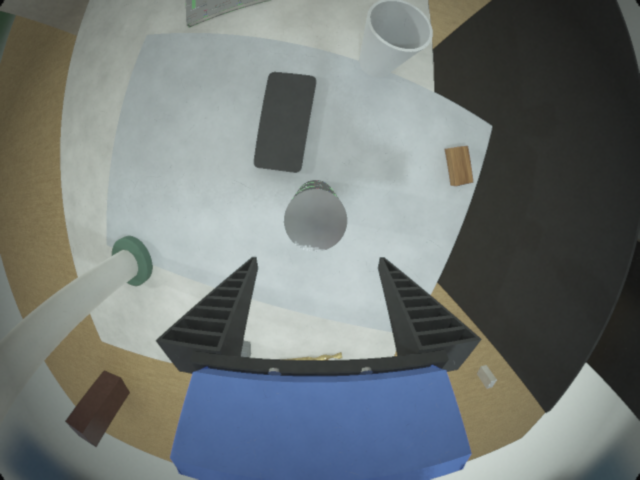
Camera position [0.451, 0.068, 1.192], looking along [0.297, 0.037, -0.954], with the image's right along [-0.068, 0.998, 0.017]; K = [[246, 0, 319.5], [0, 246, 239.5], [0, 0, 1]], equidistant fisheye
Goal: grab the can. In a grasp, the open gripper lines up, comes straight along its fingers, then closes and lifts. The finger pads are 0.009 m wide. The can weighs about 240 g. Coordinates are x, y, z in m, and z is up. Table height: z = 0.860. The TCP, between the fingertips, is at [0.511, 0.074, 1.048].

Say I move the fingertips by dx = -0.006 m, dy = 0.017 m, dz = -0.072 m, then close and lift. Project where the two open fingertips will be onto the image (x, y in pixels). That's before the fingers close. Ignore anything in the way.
[293, 227] and [377, 228]

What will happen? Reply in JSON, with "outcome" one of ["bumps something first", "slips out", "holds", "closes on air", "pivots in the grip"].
{"outcome": "bumps something first"}
